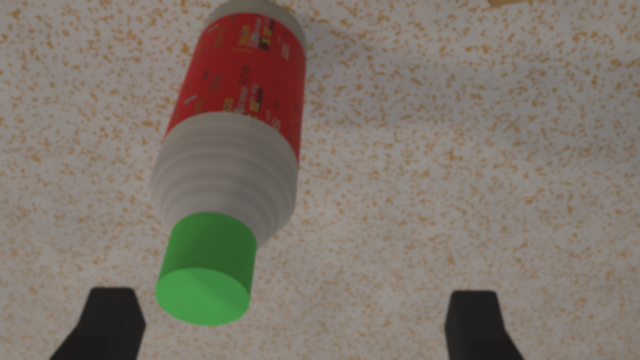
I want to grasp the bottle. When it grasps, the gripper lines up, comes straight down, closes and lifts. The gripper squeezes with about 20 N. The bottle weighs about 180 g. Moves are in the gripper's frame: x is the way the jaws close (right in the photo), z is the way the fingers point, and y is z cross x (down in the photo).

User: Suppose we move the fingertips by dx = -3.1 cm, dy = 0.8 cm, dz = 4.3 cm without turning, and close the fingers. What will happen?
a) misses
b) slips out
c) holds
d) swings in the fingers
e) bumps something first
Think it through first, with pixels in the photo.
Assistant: Open fingertips: (80, 204) and (321, 206)
Their height above the table: 12.8 cm
Way in: clear.
The fingers overlap it by 2.0 cm from their tips.
They meet a corner or a slope.
That's too steep for friction to hold.
Answer: b

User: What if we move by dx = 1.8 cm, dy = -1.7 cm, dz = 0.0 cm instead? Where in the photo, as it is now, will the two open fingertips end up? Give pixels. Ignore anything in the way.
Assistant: (207, 260) and (541, 262)

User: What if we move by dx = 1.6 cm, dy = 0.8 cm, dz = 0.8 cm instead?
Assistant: (217, 299) and (501, 302)

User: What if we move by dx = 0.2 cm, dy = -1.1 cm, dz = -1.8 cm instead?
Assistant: (119, 347) and (478, 351)

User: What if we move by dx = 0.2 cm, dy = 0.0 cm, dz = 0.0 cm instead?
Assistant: (148, 305) and (453, 308)

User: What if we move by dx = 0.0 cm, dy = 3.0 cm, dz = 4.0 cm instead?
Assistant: (191, 259) and (418, 261)

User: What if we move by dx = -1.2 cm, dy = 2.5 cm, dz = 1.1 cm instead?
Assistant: (126, 328) and (385, 331)

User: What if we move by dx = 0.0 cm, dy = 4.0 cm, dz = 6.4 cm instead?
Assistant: (207, 227) and (408, 229)
